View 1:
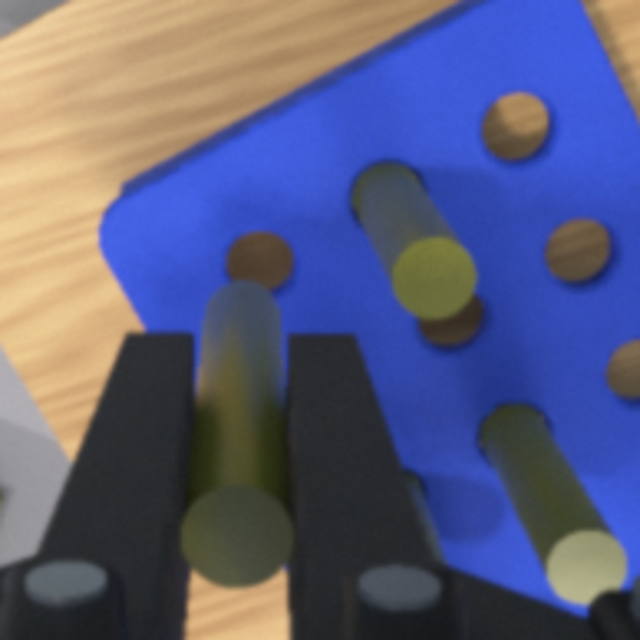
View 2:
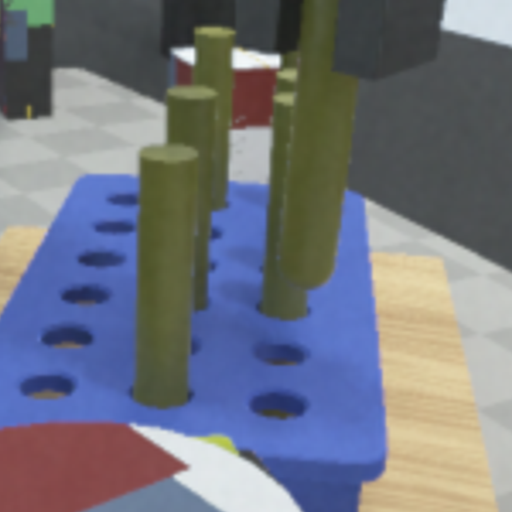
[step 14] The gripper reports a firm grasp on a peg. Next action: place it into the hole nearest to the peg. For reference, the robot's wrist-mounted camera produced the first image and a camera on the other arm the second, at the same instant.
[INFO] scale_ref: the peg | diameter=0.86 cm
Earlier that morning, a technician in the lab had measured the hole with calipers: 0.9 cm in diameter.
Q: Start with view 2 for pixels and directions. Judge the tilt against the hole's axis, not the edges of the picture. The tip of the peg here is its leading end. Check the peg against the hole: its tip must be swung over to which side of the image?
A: Right
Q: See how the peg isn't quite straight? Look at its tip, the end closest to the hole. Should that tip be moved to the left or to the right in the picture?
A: Right
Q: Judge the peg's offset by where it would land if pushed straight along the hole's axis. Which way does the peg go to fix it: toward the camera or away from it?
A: Away from the camera, 1.5 mm.
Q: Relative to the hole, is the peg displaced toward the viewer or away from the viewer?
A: Toward the viewer
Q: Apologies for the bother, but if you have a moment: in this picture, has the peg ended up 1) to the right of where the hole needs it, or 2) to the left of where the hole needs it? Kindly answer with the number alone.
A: 1
